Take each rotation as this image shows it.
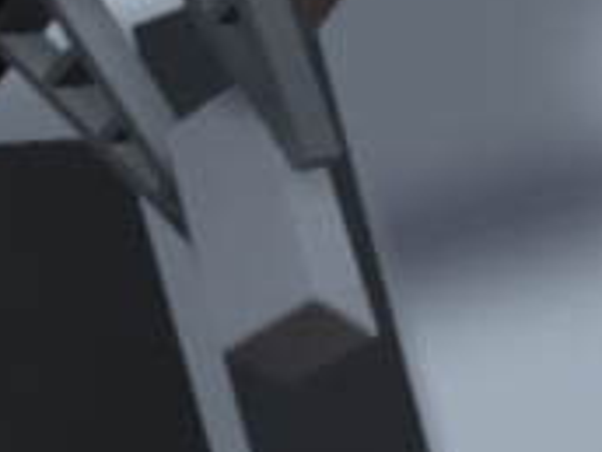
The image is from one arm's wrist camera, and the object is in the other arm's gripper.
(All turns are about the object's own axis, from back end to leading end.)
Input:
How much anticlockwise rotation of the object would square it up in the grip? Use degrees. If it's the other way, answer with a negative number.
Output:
16
